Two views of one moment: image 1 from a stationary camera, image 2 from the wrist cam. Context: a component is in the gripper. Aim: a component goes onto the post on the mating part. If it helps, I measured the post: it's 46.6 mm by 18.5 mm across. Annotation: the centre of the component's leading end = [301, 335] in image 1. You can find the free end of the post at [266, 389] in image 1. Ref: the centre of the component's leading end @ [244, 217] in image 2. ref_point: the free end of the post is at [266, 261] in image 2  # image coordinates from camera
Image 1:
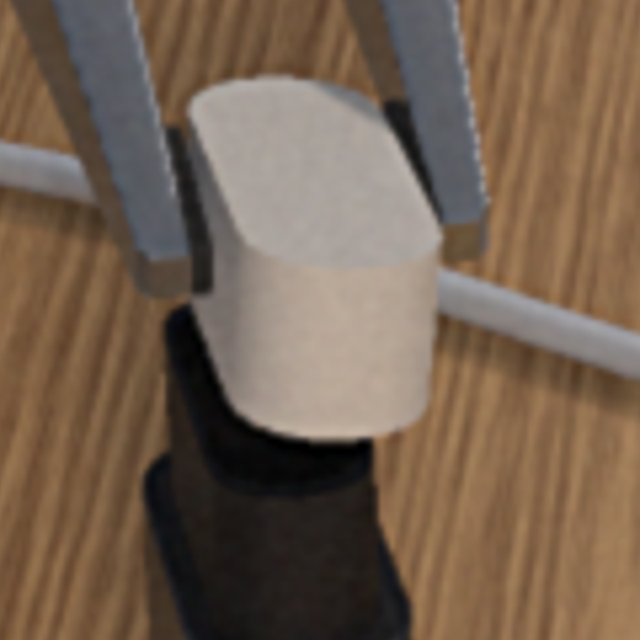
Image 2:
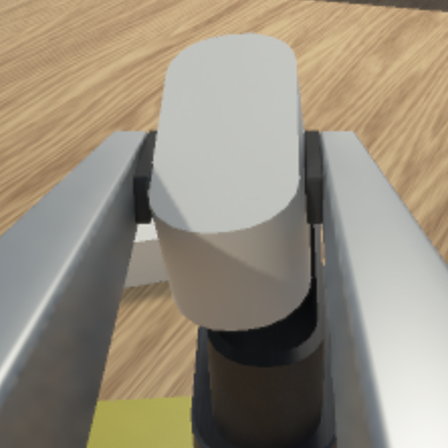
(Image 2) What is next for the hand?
Swing the component's rear end 6.1 deg to the right and 2.1 deg away from the viewer, pivoting on its leading end. Move the component 4 mm to the right and 2 mm toward the viewer. Then guide it straight on.
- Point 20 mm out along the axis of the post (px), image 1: [258, 230]
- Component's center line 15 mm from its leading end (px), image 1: [309, 211]
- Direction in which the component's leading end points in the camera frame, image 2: [0.11, 0.77, 0.62]
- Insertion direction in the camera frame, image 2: [0.01, 0.80, 0.60]
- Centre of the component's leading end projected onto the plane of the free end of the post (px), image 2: [244, 252]
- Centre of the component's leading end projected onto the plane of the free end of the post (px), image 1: [303, 395]
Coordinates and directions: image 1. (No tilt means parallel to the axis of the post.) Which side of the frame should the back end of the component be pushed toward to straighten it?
Left
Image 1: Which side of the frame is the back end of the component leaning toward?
Right
